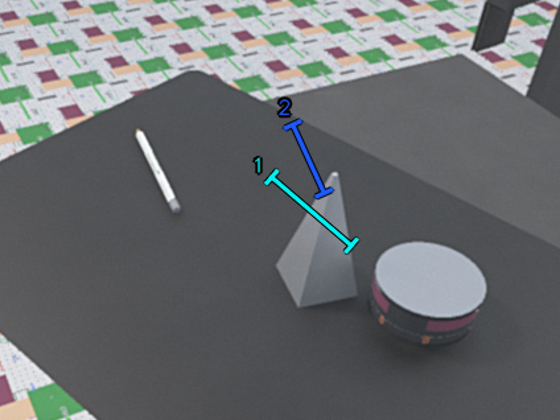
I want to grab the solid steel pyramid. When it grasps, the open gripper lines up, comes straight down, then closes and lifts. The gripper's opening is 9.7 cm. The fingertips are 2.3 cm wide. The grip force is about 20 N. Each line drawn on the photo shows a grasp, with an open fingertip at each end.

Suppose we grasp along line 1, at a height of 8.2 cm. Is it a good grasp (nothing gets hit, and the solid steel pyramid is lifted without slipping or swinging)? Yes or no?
No
